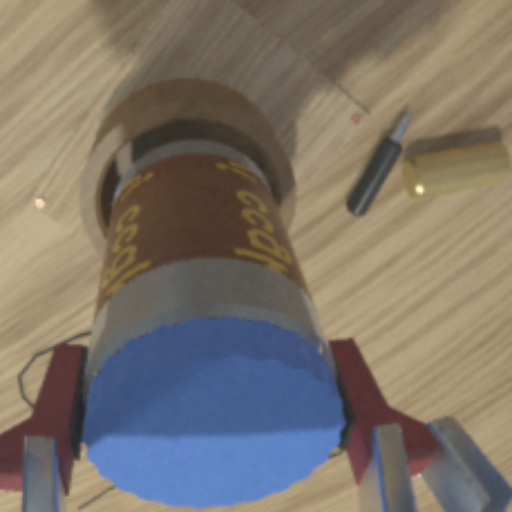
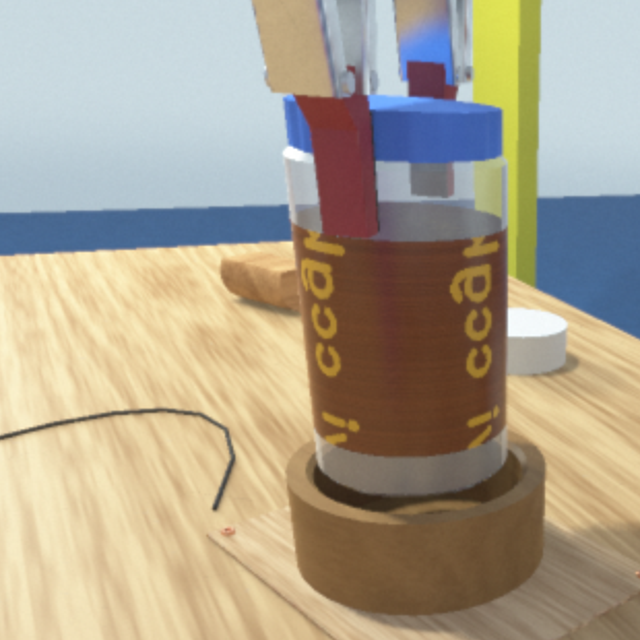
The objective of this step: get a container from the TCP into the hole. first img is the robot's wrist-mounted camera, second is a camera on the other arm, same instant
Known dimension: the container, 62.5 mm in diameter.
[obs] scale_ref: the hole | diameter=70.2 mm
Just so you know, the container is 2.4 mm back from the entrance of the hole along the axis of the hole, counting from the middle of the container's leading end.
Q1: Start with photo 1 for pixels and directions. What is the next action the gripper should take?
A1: It's lined up and straight, so push it straight in.
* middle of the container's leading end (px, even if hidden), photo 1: [192, 212]
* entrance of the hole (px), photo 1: [188, 206]
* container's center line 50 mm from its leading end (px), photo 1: [200, 290]
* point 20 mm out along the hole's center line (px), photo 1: [191, 232]
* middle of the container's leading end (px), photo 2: [414, 458]
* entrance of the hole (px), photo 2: [419, 463]
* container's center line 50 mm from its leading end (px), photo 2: [406, 313]
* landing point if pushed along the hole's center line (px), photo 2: [414, 464]
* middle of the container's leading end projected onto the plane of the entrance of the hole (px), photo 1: [192, 209]
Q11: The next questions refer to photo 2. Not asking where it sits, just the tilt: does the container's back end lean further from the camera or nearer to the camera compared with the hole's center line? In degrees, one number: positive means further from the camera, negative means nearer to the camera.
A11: 0
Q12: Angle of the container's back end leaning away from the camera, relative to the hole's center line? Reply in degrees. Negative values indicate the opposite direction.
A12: 0
